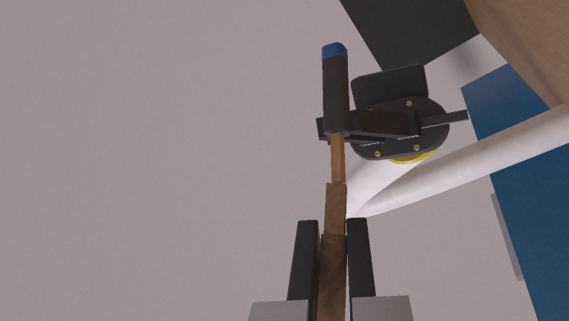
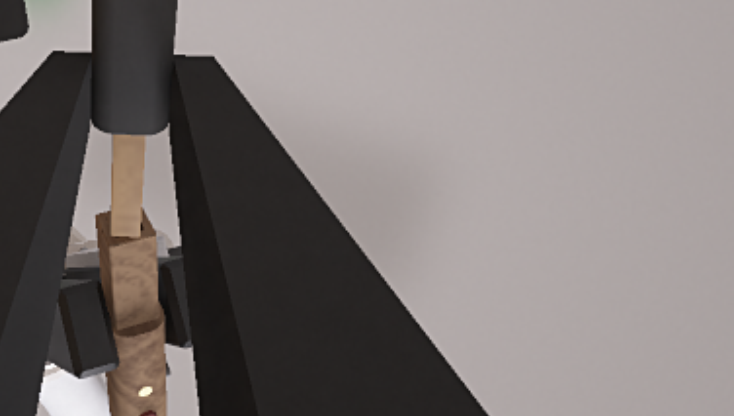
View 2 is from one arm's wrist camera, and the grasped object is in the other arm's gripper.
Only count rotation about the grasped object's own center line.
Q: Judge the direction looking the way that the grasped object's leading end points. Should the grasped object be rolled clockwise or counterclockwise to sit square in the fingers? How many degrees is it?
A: 3° clockwise

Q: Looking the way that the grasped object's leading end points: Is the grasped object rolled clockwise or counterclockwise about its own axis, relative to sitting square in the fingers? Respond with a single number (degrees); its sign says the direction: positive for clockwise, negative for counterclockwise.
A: -3
